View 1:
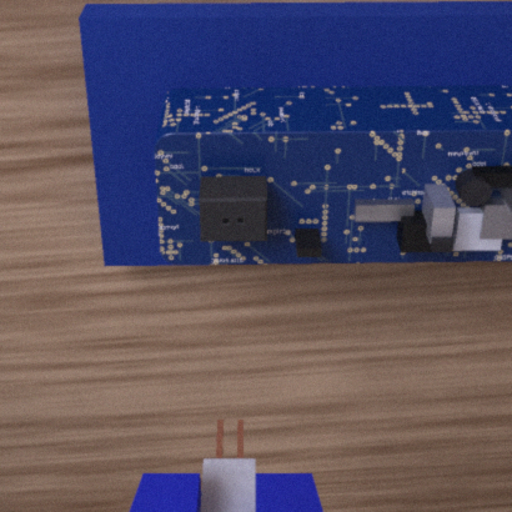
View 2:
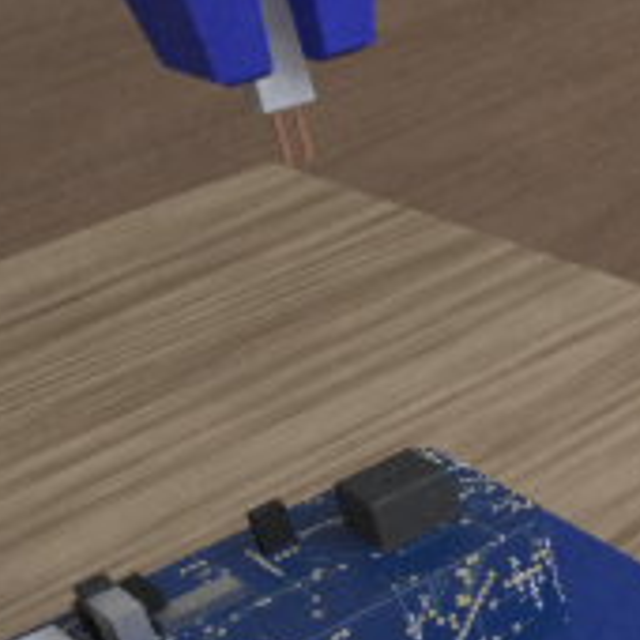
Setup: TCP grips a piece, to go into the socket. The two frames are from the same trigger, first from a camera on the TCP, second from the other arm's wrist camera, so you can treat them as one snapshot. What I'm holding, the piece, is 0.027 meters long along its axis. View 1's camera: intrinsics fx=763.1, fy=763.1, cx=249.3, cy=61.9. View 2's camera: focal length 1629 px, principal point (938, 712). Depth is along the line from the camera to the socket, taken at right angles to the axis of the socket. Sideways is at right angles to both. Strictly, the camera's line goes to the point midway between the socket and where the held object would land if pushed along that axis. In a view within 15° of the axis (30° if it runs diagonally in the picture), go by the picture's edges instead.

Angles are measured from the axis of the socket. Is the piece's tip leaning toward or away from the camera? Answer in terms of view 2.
It's leaning toward the camera.

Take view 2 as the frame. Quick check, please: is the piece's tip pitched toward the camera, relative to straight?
Yes

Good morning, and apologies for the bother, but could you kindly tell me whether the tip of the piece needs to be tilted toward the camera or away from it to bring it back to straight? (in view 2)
Away
